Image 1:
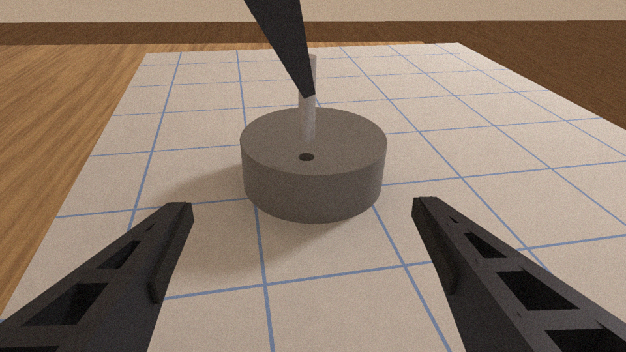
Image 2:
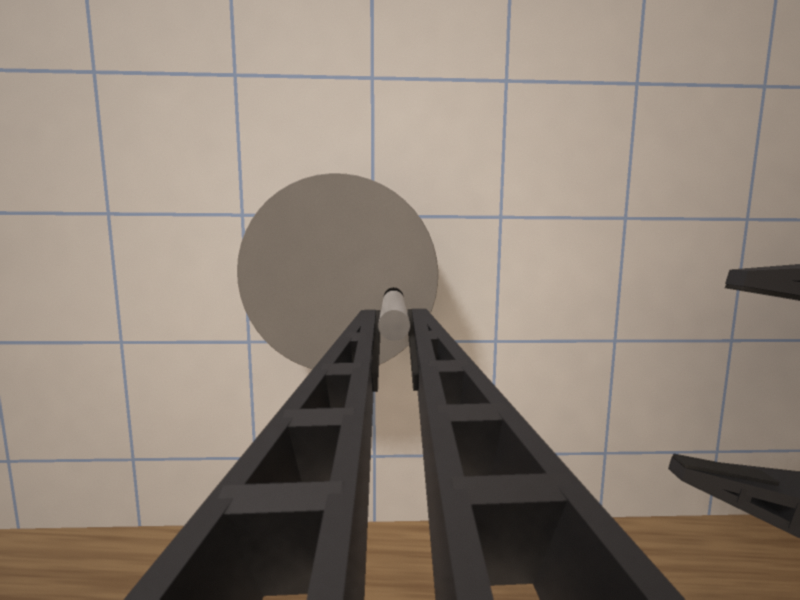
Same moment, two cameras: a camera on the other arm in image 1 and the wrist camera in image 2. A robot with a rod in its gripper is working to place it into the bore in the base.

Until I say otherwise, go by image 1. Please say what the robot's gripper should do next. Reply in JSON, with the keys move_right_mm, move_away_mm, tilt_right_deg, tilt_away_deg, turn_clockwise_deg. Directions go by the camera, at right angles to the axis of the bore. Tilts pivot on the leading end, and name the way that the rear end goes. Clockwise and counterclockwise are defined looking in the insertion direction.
{"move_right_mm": 0.0, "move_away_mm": 0.0, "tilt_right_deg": 0, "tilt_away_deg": 0, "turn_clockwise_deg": 0}
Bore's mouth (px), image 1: [306, 156]
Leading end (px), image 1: [306, 138]
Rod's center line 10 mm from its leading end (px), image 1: [306, 117]
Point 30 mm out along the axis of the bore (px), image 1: [307, 95]
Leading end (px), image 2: [393, 301]
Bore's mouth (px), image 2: [393, 297]
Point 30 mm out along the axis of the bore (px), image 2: [393, 312]
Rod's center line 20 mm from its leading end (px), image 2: [393, 312]
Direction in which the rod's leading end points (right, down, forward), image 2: [-0.03, -0.12, 0.99]
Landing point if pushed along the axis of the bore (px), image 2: [393, 297]
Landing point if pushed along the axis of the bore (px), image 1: [306, 156]
